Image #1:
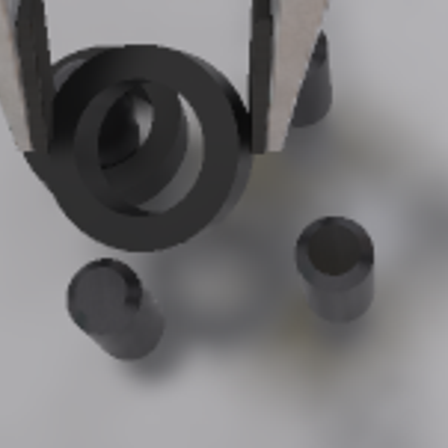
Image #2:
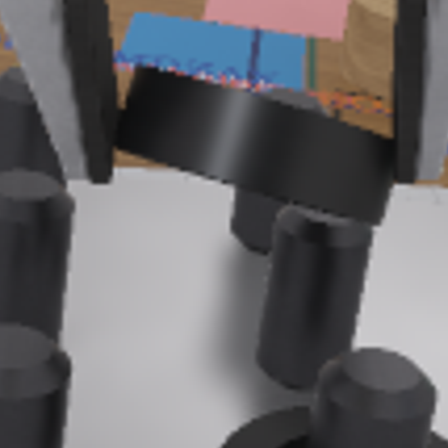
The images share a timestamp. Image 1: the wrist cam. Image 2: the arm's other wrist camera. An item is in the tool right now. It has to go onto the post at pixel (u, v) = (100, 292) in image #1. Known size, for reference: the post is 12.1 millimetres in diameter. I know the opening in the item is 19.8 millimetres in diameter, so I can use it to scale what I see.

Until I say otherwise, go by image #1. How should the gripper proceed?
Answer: Tilt the item's upper end 8° right and 23° up in the image, pivoting on its leading end. Shift the item 10.5 mm left and 19.4 mm down in the image. Then slide it straight on.
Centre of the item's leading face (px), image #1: [158, 146]
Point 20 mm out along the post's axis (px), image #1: [66, 254]
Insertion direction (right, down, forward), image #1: [0.15, 0.42, 0.89]
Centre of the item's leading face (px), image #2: [246, 187]
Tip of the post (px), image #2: [328, 209]
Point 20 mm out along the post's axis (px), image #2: [354, 54]
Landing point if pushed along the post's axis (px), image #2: [233, 270]
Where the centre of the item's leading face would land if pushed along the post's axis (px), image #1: [169, 170]

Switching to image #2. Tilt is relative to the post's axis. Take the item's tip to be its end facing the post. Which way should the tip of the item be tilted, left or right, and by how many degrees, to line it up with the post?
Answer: Right, 7 degrees

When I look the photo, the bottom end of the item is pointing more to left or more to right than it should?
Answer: left
